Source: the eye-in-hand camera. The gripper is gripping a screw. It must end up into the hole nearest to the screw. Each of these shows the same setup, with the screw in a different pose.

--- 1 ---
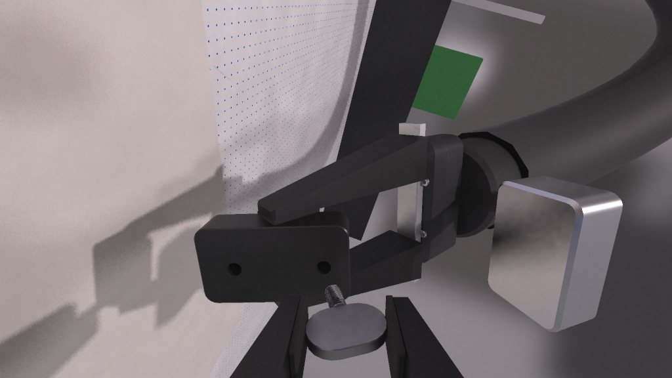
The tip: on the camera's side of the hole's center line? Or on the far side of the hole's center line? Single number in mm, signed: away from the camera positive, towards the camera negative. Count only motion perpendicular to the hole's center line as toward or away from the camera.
1.2

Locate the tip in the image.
(332, 290)

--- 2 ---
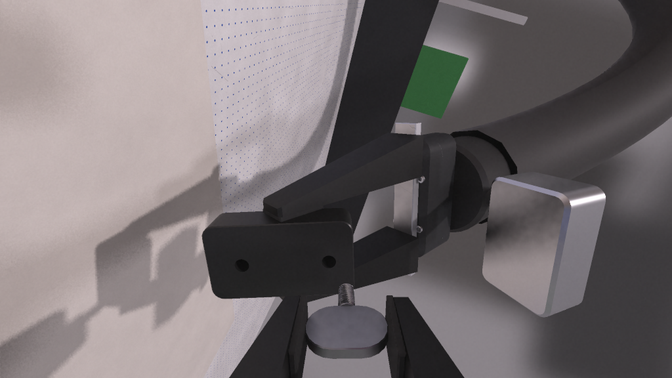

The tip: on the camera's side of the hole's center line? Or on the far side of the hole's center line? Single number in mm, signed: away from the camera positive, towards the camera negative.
0.9

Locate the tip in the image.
(346, 289)

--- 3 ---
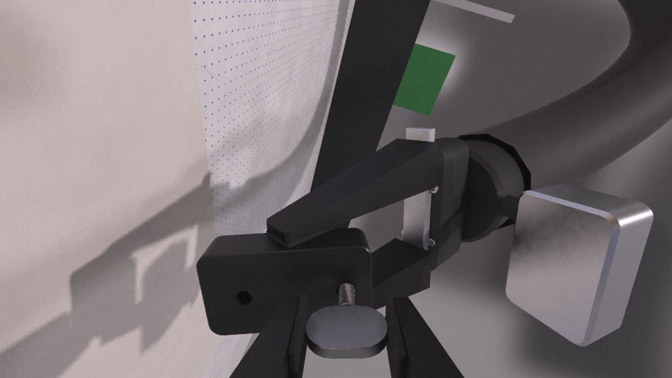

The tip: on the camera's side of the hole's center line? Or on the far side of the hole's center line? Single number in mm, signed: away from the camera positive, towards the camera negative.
-1.6

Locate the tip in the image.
(346, 289)

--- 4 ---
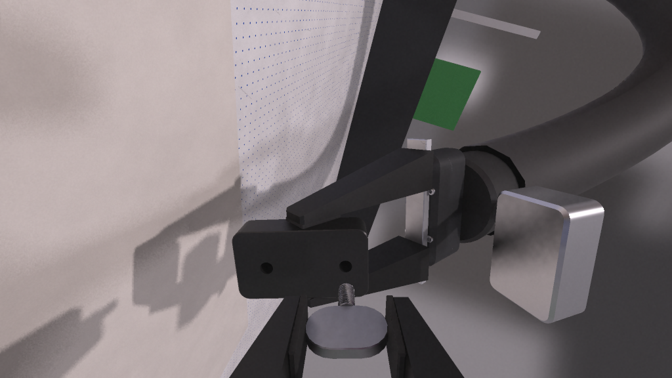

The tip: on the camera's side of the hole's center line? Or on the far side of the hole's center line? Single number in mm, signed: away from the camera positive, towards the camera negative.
-6.6

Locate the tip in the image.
(346, 289)

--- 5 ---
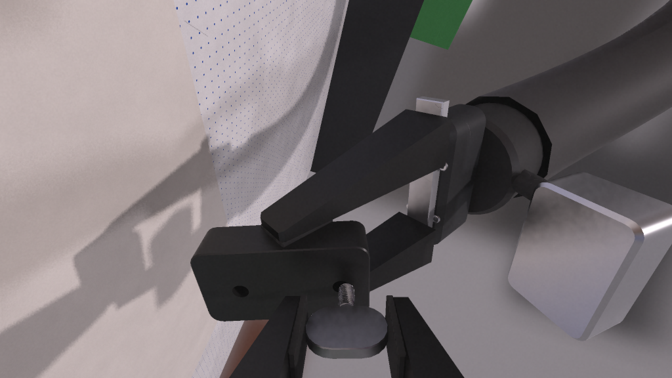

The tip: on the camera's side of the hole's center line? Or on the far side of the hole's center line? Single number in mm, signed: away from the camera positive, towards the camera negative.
0.8

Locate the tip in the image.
(346, 289)

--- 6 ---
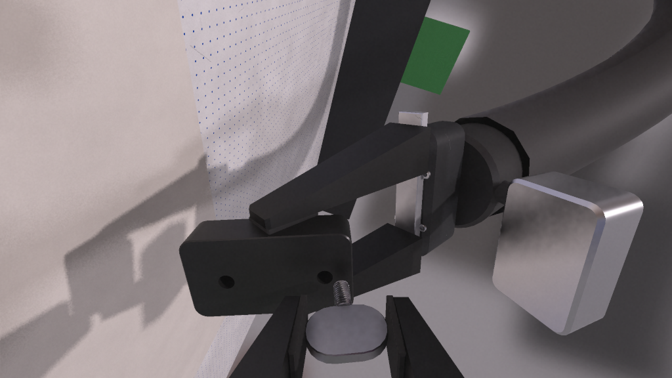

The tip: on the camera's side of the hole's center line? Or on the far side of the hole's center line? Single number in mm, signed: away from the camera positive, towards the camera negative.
0.7

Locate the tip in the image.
(341, 285)

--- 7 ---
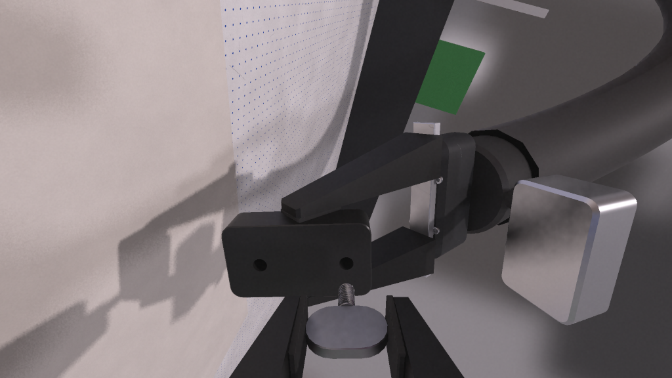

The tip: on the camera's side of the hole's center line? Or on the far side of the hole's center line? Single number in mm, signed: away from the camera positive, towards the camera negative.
0.0

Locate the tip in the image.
(346, 289)

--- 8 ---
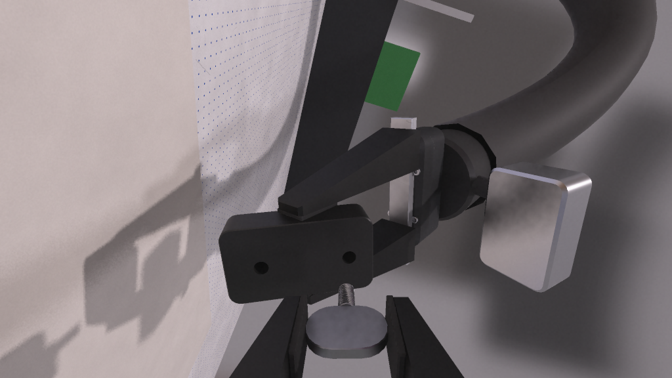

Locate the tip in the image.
(346, 289)
